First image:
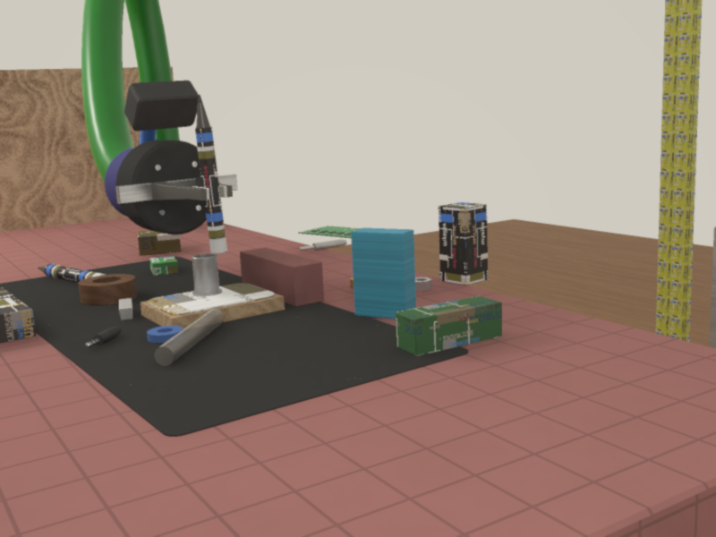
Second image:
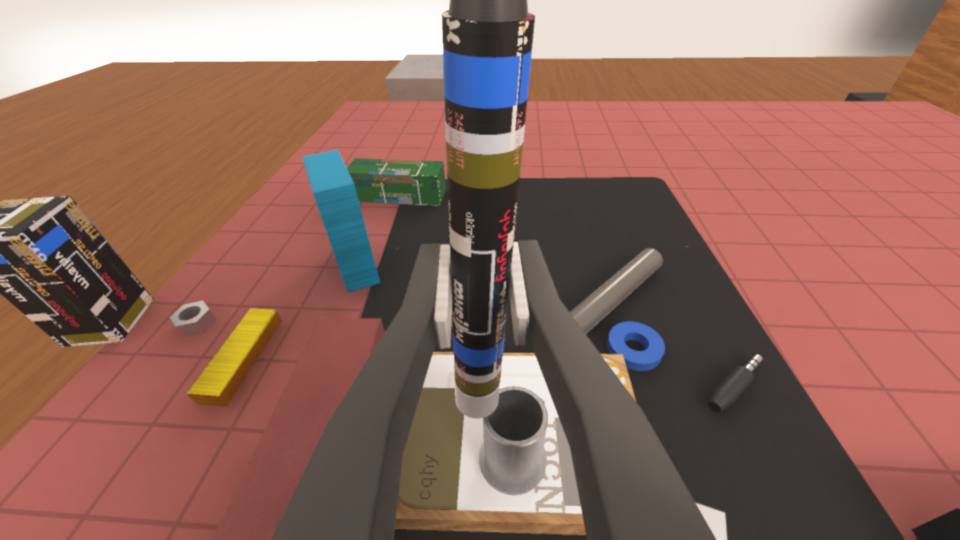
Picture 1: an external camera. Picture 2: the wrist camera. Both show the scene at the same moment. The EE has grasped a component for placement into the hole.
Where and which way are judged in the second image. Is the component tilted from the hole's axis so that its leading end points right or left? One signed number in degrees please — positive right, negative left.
-3

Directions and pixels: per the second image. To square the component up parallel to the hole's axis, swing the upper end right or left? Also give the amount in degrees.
Left, 3°

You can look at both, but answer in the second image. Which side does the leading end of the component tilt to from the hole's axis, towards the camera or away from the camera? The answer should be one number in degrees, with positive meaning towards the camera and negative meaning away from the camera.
0

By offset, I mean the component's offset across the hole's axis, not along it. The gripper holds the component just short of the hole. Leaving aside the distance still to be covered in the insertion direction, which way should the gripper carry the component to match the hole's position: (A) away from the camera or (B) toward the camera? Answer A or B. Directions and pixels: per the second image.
B

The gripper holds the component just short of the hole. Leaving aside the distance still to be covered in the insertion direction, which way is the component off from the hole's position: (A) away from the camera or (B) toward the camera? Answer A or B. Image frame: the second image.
A

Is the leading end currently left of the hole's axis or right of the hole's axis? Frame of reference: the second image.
Left

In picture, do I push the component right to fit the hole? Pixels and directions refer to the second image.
Yes

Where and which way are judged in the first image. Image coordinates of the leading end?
[219, 252]

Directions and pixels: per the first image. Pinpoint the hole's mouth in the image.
[204, 255]

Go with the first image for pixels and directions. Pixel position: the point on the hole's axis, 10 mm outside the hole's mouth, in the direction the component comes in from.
[203, 243]

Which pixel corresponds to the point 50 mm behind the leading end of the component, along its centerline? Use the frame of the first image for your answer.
[211, 191]

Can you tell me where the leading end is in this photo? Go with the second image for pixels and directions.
[477, 400]

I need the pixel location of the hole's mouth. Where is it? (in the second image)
[515, 414]

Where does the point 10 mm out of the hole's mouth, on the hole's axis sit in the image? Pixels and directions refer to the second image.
[516, 396]

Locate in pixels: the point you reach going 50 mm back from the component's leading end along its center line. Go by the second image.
[480, 280]

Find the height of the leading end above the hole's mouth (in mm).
1.7 mm

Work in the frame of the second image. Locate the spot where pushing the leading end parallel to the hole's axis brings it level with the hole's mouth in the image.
[477, 403]

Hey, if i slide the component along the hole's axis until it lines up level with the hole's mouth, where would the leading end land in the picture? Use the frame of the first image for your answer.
[219, 254]

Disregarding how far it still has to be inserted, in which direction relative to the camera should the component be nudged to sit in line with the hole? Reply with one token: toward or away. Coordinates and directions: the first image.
toward

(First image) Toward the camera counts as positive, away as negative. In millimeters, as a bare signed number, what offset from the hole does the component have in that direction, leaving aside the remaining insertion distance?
-1.6

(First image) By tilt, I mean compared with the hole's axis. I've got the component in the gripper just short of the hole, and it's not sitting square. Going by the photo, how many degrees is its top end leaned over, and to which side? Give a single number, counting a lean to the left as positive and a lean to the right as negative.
2°

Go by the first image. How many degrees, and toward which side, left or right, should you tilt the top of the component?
2 degrees, right
